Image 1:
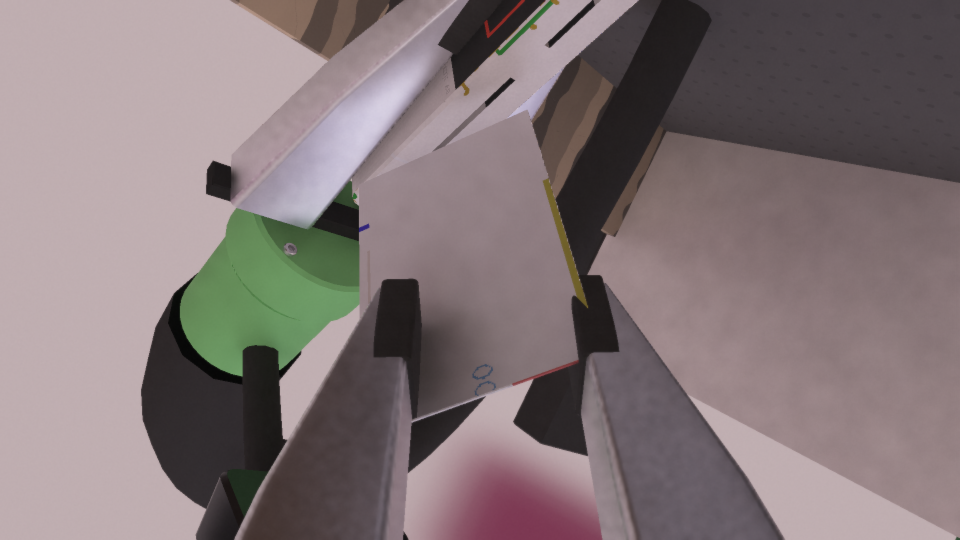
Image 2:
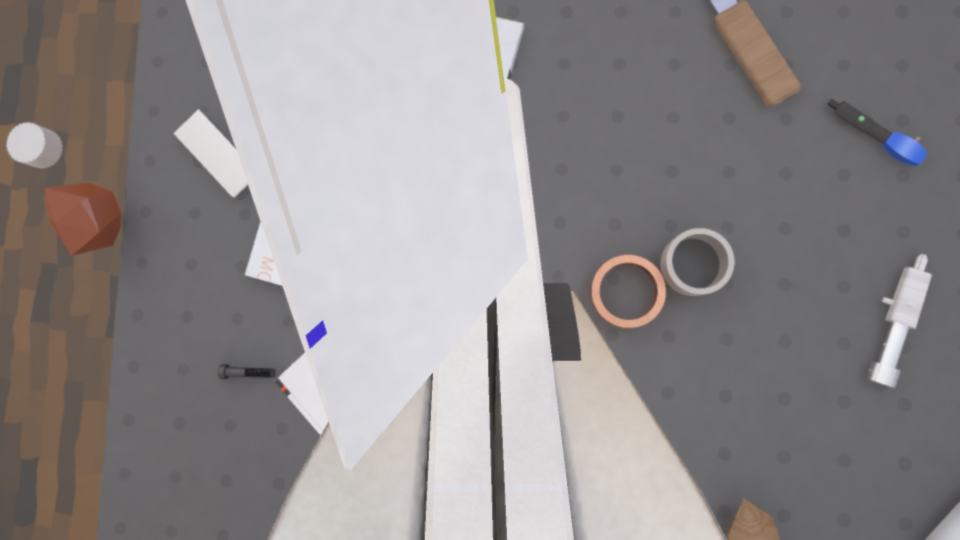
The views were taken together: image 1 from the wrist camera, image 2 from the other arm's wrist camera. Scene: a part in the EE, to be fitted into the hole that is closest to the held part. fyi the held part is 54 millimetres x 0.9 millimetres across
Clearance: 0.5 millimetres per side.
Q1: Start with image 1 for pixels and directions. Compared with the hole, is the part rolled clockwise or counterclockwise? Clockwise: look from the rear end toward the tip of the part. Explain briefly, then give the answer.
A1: Across its tip, its midline runs from (363, 183) to (523, 112)
Matched to the hole, that would run from (392, 206) to (497, 83)
So it's rolled about 28° clockwise
=> clockwise

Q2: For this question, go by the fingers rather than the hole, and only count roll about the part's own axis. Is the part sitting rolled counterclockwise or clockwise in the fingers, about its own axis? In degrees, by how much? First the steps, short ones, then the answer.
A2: Across its tip, its midline runs from (363, 183) to (523, 112)
Square in the fingers, that would run from (351, 156) to (529, 141)
So it's rolled about 23° counterclockwise
=> 23° counterclockwise

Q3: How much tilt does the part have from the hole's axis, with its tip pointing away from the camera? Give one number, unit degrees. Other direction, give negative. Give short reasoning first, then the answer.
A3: Tip at (441, 148)
50 mm back along its center line: (459, 272)
If it were straight, that would be at (461, 301)
The difference has a component of 23.5 px closer to the camera
At about 1.98 px/mm, that's 23.5 / 1.98 = 11.9 mm
Its rear end leans asin(11.9 / 50) = 14° that way, so its tip points farther from the camera
=> 14

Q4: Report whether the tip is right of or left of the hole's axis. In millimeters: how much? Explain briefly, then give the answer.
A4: Tip at (441, 148), hole at (452, 136)
Gap along the axis ≈ 9.2 mm
Pushed straight in, it lands at (438, 124)
Its miss has a component of 12.3 px left
Scale that way ≈ 3.36 px/mm
Offset = 12.3 / 3.36 = 3.7 mm
=> 3.7 mm left

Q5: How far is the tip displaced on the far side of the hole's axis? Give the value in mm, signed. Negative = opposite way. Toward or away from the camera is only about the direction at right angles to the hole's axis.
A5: -5.7

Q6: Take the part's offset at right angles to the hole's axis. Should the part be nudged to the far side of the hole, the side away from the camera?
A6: Yes

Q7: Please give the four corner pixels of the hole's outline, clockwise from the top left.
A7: (398, 183), (509, 78), (514, 81), (403, 185)

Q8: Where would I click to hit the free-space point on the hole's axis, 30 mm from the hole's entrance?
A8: (463, 217)

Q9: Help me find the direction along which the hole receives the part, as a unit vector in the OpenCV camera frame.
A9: [-0.13, -0.85, 0.50]

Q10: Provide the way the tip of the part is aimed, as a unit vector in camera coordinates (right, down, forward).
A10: [-0.12, -0.71, 0.69]

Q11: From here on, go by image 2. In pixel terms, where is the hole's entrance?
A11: (494, 393)

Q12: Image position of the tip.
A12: (452, 346)

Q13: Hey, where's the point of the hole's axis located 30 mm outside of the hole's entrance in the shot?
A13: (499, 247)

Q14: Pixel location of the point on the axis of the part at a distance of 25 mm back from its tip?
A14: (422, 198)

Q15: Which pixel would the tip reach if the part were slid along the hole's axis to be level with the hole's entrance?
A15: (453, 385)
